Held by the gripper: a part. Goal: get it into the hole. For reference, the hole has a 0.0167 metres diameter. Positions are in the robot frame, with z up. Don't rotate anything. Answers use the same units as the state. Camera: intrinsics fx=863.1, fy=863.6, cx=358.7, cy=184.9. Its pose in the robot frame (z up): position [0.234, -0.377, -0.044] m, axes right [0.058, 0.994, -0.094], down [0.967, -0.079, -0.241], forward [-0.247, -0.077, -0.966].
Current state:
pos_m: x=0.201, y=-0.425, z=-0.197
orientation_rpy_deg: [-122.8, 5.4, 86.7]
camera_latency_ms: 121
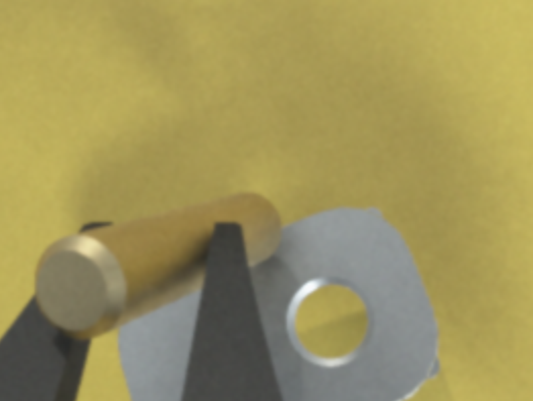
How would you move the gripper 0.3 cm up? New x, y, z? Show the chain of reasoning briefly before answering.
Now at x=0.201, y=-0.425, z=-0.197
Move by x=0.000, y=0.000, z=0.003
x: 0.201 + 0.000 = 0.201
y: -0.425 + 0.000 = -0.425
z: -0.197 + 0.003 = -0.194
Final answer: x=0.201, y=-0.425, z=-0.194
